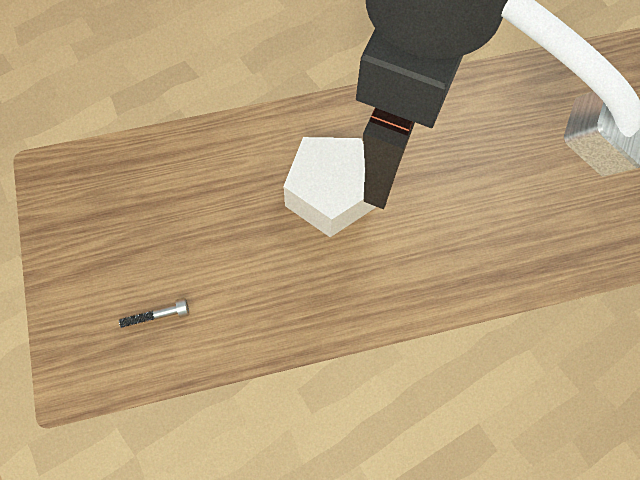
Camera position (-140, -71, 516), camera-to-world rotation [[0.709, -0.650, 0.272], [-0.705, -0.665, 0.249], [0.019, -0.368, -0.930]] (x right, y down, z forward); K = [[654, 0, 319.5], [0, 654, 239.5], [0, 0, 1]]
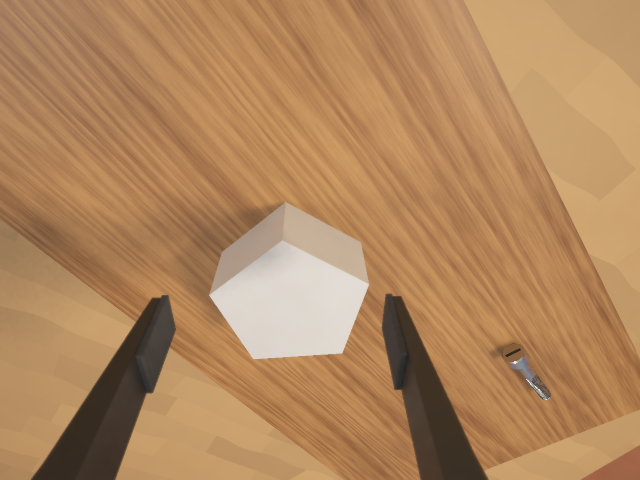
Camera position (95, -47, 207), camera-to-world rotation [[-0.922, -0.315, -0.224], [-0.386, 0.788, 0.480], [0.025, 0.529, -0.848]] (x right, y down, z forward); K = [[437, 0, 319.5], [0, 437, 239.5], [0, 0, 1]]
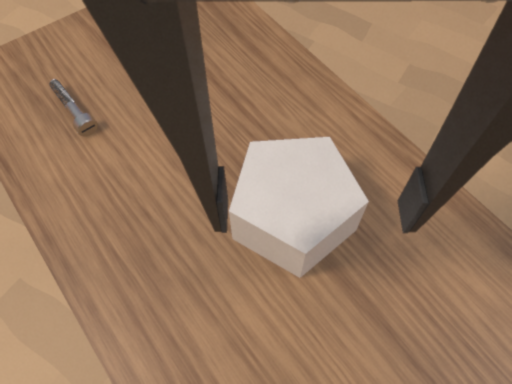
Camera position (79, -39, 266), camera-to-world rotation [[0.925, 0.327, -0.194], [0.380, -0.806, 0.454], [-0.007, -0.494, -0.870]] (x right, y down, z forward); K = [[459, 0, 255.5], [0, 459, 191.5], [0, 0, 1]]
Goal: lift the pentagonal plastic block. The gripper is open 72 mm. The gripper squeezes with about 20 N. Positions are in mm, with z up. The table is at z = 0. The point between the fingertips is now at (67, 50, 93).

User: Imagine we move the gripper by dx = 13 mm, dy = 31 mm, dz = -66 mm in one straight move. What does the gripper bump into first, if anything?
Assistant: The pentagonal plastic block

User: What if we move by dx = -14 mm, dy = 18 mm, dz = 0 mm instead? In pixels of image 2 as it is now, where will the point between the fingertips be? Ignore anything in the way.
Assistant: (298, 356)

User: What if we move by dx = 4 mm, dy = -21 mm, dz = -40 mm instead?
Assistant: (292, 204)

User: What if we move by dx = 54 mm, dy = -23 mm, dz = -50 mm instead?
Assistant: (174, 144)
